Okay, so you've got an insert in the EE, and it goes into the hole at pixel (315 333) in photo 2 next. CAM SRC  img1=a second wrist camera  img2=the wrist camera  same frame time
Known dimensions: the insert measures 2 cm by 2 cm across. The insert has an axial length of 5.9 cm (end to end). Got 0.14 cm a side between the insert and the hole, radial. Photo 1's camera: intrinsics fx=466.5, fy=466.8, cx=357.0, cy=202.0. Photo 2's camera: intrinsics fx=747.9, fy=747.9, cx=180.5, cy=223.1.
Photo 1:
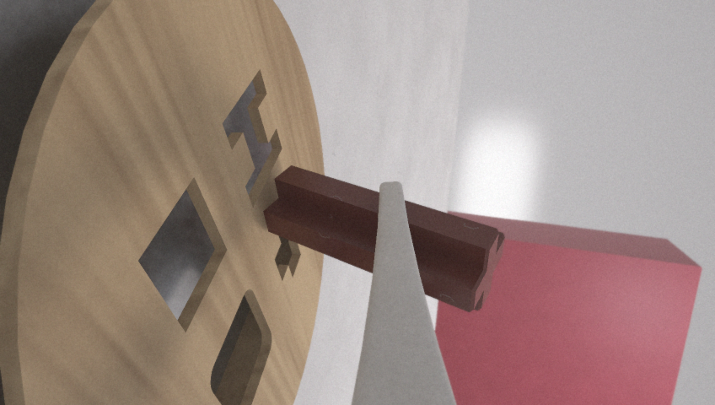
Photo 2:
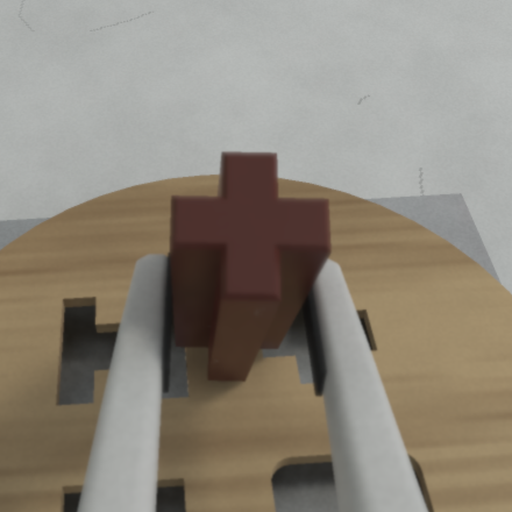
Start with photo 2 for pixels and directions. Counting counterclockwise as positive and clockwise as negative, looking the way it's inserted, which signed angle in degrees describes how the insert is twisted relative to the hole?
-5°
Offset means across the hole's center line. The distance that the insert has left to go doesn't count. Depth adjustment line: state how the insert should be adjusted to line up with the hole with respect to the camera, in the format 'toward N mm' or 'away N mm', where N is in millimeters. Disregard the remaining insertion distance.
away 4.7 mm
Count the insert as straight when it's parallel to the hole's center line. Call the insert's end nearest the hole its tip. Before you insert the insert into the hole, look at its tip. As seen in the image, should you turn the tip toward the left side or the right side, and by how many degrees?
The right side, 5 degrees
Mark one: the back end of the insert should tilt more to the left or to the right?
left
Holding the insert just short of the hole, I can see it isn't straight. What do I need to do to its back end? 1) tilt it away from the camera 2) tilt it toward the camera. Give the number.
1
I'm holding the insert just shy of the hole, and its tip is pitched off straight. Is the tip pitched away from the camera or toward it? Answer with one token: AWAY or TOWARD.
AWAY
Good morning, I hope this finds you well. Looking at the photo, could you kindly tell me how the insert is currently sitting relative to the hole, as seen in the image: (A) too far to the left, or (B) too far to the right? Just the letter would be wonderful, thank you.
A
